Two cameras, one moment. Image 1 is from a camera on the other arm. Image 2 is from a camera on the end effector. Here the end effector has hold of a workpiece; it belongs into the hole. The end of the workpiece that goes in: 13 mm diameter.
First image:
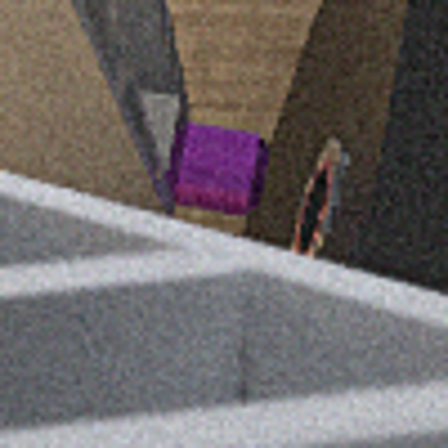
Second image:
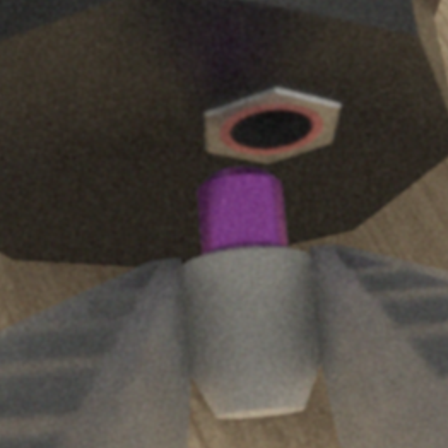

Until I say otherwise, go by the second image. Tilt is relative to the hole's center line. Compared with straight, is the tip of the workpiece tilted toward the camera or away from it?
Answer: The tip is tilted 7° toward the camera.

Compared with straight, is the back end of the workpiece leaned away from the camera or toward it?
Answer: Away from the camera
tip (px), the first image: (263, 177)
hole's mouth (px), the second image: (271, 130)
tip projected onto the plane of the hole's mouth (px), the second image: (234, 136)

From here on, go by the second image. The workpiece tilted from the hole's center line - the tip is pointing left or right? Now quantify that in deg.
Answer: right, 1 degree

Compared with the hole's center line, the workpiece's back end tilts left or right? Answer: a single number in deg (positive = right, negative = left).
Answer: -1
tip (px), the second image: (238, 176)
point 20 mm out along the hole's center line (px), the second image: (285, 247)
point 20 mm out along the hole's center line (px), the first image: (176, 174)
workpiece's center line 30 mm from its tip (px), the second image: (255, 370)
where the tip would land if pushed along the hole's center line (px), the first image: (312, 190)
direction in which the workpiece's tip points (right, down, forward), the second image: [-0.11, -0.98, 0.18]
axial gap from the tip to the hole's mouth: 7 mm

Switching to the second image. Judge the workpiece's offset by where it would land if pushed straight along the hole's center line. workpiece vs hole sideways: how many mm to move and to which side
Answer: 6 mm, right

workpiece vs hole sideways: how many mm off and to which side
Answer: 6 mm, left
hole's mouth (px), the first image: (313, 211)
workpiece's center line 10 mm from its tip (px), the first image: (195, 165)

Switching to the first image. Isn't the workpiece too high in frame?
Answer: Yes
